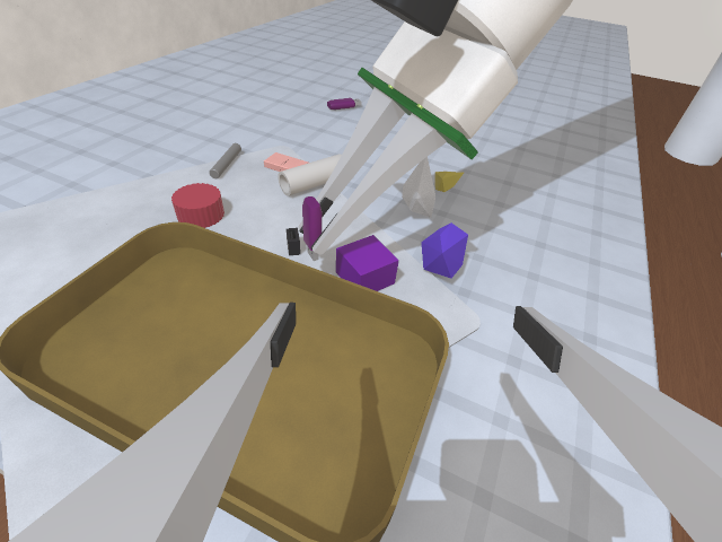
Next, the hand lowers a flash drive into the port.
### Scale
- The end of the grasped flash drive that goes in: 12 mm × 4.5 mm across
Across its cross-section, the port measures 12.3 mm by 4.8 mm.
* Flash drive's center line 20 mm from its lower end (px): (312, 235)
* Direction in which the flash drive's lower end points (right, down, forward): [-0.07, 0.72, 0.69]
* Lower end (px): (313, 255)
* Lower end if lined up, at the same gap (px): (292, 224)
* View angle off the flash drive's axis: 48°
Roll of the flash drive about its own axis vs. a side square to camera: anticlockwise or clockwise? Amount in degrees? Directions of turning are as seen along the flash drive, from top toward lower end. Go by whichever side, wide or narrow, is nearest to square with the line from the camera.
Unclear from this view: probably between 0° and 31° anticlockwise. I'd look again from closer, or from another side.
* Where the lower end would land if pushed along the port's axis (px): (313, 265)
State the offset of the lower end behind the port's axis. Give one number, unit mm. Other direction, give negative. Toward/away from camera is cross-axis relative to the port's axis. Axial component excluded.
-40
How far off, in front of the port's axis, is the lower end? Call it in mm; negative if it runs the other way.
40
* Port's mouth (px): (292, 234)
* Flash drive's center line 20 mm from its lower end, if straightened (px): (312, 235)
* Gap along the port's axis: 11 mm
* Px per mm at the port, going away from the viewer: 0.7
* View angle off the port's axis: 51°
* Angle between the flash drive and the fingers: 41°
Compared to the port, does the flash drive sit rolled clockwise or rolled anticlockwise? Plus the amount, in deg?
Can't tell exactly from this view: probably between 6° anticlockwise and 37° anticlockwise. I'd look again from closer, or from another side.
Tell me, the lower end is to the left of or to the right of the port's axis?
Right
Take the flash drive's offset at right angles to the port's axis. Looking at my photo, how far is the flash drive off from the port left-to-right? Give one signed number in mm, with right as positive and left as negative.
+15 mm
